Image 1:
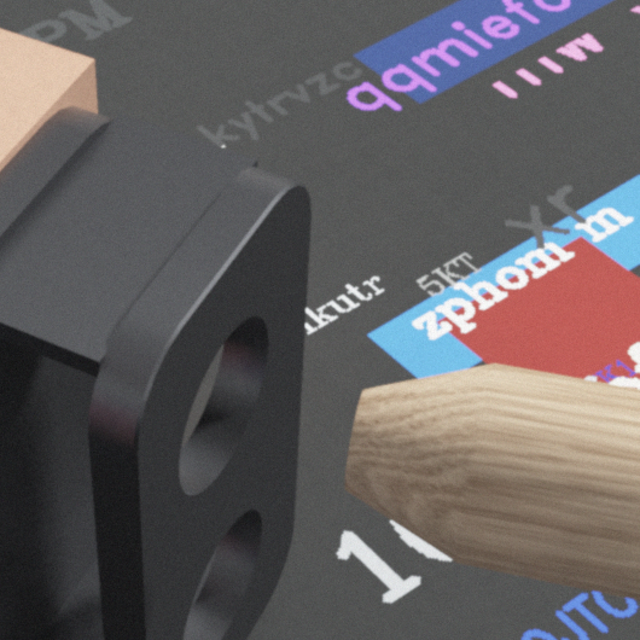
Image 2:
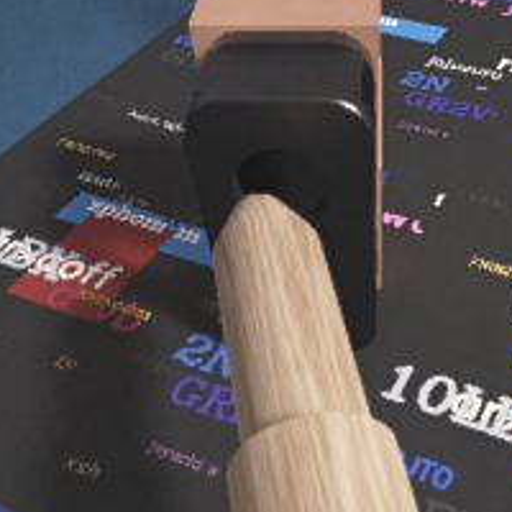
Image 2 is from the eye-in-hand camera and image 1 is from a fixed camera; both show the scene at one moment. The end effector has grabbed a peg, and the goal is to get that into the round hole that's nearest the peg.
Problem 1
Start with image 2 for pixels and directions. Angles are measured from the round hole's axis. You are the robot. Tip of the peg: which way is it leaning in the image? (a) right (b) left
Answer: b

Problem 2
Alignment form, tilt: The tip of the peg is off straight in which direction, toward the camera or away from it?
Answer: The tip is off straight by 4° away from the camera.

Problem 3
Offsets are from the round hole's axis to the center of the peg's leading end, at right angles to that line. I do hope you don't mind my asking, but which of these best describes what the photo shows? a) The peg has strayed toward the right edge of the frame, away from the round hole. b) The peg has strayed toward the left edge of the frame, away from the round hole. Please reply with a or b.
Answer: b

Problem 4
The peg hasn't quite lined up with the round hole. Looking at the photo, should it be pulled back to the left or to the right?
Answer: It should be pulled back to the right.

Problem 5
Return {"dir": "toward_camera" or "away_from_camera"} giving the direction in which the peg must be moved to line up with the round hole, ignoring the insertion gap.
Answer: {"dir": "away_from_camera"}

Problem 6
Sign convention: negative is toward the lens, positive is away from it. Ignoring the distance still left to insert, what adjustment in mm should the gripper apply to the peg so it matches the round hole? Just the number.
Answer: 6.1

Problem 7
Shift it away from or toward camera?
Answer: Away
